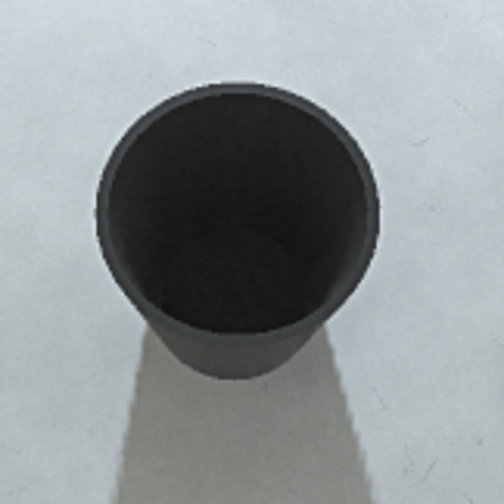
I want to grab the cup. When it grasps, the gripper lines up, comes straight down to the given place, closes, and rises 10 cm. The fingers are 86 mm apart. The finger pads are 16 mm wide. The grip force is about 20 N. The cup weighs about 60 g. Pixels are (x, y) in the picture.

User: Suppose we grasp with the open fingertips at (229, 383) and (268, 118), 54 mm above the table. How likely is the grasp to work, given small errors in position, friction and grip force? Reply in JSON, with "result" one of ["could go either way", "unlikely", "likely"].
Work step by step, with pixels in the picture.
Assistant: Way in: clear.
The fingers overlap it by 25 mm from their tips.
Width at the pads: 78 mm
Once gripped, the pads press on it head-on.
Weight: about 60 g
Center of mass: (235, 263), 4 mm horizontally from the middle of where it's gripped
The pads can hold that.
Answer: {"result": "likely"}
